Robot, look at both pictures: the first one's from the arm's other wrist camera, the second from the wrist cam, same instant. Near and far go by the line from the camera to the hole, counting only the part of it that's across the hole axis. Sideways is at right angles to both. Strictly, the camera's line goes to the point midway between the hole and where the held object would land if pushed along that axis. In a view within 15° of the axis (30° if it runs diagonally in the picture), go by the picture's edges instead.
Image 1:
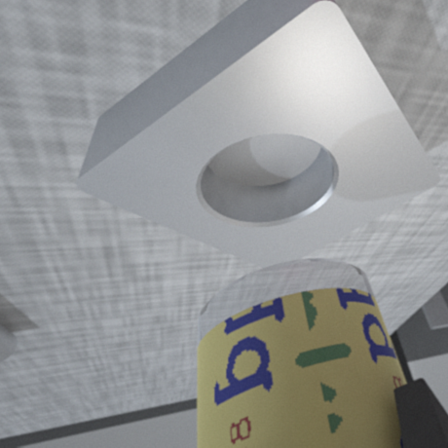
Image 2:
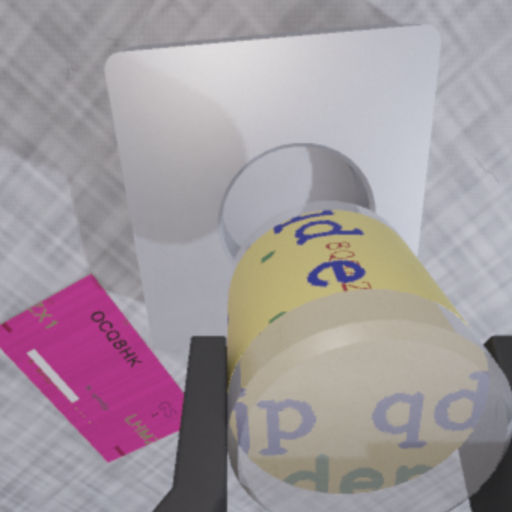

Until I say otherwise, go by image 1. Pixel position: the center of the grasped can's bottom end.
(287, 299)
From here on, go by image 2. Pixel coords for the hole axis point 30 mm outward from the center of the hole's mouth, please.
(311, 262)
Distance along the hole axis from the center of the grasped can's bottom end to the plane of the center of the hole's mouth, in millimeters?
41.3 mm
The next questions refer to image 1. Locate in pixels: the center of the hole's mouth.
(271, 186)
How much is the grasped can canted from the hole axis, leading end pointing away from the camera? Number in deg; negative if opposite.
0.7
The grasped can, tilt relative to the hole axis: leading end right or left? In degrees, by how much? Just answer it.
1.2° left
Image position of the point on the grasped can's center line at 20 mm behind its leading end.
(302, 383)
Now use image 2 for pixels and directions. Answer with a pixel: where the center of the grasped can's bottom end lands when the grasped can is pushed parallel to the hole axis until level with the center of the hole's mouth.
(296, 227)
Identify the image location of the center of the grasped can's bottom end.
(318, 286)
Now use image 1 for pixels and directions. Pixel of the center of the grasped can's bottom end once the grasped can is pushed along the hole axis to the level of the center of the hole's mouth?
(268, 184)
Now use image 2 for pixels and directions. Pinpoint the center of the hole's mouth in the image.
(296, 223)
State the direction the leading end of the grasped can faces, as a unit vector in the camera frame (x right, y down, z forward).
[0.01, -0.50, 0.87]
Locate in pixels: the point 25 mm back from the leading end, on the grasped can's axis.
(335, 340)
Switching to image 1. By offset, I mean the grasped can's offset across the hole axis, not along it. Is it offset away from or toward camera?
Toward
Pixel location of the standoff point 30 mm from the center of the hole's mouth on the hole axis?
(283, 263)
